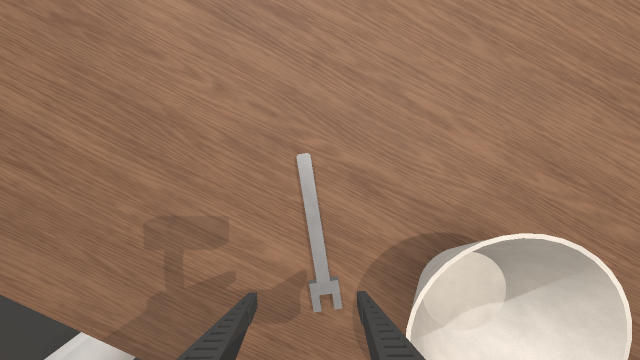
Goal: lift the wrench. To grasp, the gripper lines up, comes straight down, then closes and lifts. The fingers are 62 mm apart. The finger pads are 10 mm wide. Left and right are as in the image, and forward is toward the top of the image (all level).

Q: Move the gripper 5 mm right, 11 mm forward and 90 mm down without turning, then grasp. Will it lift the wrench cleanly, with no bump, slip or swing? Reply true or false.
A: true
